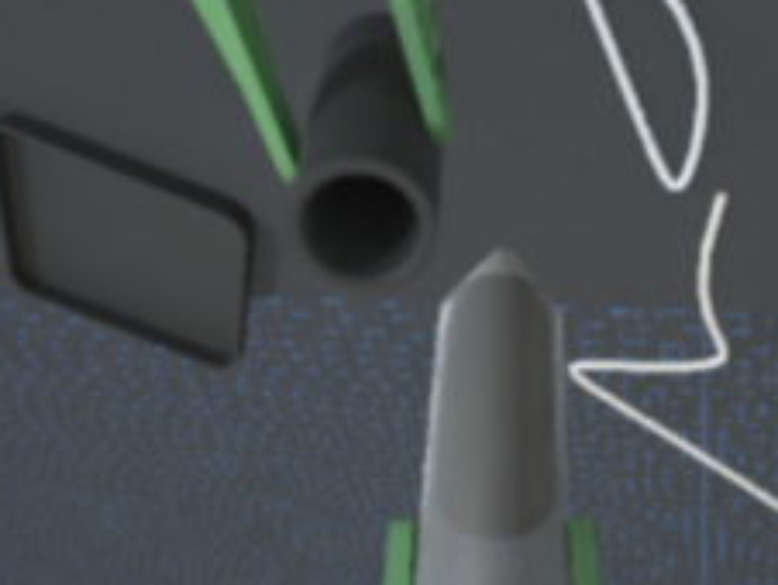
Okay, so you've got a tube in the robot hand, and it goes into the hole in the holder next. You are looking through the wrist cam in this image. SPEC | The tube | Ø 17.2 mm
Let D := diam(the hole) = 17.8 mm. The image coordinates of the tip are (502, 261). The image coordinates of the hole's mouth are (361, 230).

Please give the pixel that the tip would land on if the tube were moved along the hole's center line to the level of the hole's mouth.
(501, 249)
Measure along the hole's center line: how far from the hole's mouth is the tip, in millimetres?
3.5 mm
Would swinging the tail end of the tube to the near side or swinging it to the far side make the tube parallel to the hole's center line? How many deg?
1 degree to the near side
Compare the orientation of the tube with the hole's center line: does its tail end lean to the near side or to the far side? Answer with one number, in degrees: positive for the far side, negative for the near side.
1
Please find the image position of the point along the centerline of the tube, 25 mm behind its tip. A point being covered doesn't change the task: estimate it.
(498, 366)
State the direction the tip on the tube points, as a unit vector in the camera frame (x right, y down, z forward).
[0.05, -0.75, 0.65]
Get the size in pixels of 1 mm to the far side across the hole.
5.8
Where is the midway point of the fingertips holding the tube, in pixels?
(490, 526)
